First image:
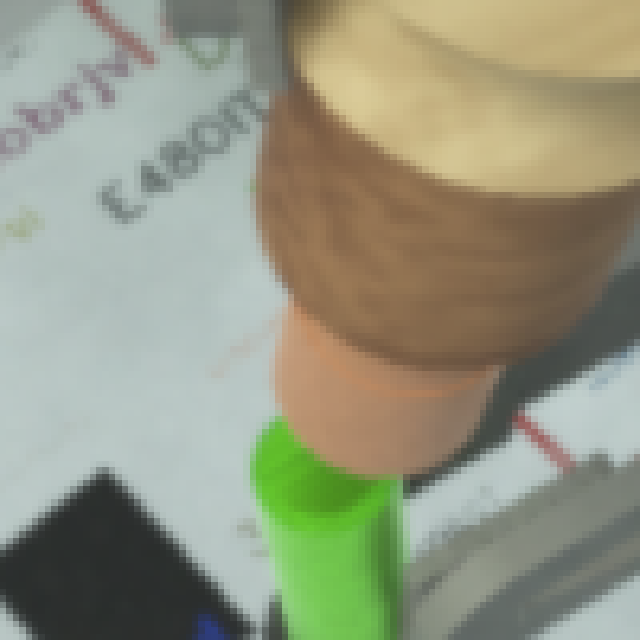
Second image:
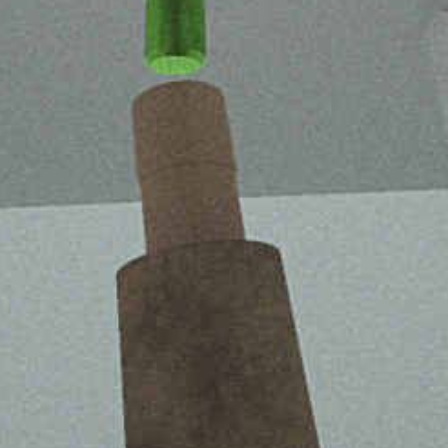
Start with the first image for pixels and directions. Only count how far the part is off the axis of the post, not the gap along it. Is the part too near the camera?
No

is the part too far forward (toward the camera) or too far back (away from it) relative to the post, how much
too far back, 1.6 mm

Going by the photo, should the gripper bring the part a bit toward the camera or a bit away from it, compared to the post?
A bit toward the camera, 1.6 mm.

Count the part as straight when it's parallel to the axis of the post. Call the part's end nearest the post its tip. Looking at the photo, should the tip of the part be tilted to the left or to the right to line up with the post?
To the right.

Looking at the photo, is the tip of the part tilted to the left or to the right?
To the left.

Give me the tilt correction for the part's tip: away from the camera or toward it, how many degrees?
Toward the camera, 2°

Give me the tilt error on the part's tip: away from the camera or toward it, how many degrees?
Away from the camera, 2°

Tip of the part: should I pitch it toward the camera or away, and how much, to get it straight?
Toward, 2°

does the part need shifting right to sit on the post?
no
